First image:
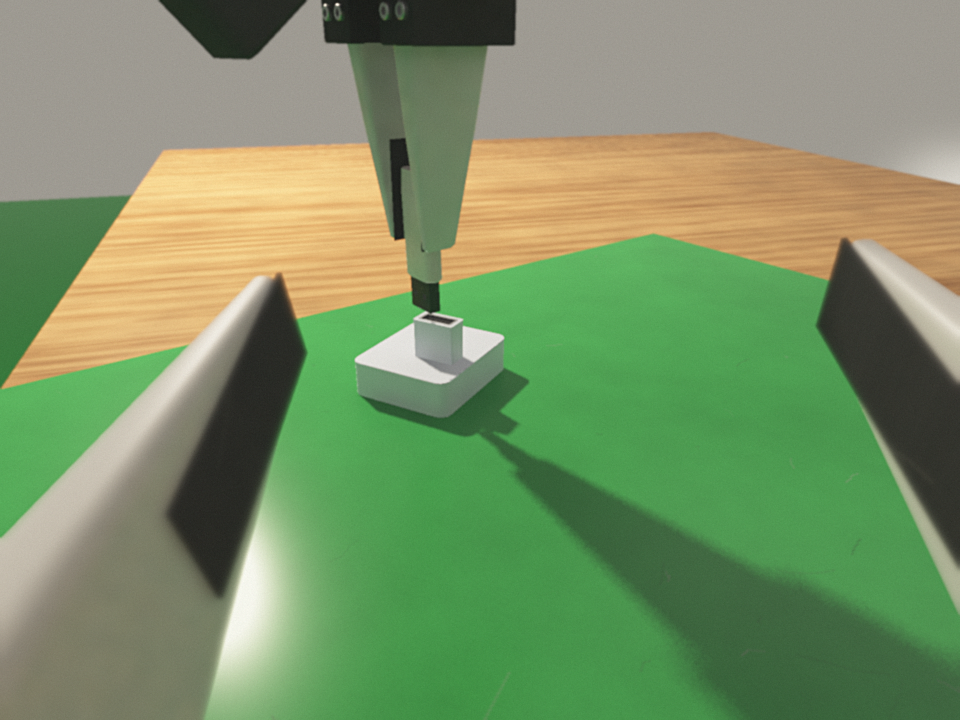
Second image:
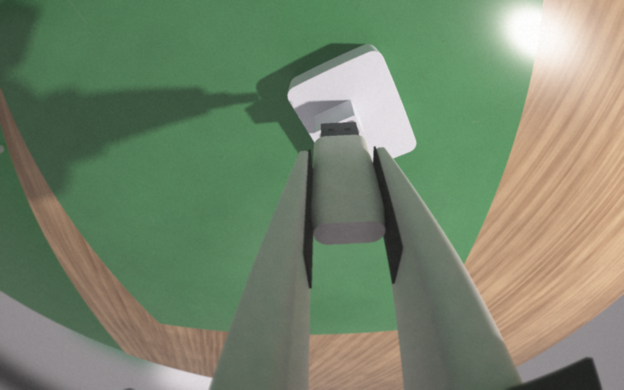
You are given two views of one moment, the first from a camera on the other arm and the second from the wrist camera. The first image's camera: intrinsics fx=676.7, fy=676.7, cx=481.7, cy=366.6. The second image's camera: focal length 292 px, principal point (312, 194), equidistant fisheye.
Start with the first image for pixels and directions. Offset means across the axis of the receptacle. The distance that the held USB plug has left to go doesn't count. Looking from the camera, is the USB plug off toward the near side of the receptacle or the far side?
Near side

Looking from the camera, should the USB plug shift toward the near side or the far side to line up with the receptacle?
Far side

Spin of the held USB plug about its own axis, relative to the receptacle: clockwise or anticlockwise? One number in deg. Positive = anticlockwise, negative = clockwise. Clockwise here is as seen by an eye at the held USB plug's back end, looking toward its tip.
-23

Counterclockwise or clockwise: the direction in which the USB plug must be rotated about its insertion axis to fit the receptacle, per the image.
counterclockwise

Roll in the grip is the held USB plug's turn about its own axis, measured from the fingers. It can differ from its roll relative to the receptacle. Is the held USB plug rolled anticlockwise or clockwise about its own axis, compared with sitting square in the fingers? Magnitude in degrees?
0 degrees
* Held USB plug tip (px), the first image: (426, 308)
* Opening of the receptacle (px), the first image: (438, 319)
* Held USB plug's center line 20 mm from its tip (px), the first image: (423, 254)
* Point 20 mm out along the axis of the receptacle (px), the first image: (437, 267)
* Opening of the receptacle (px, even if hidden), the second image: (339, 133)
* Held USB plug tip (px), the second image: (338, 128)
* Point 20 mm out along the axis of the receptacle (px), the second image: (343, 164)
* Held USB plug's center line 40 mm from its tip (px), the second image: (346, 204)
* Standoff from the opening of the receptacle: 5.9 mm
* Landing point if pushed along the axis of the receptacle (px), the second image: (337, 120)
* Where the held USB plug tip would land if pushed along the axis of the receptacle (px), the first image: (426, 322)
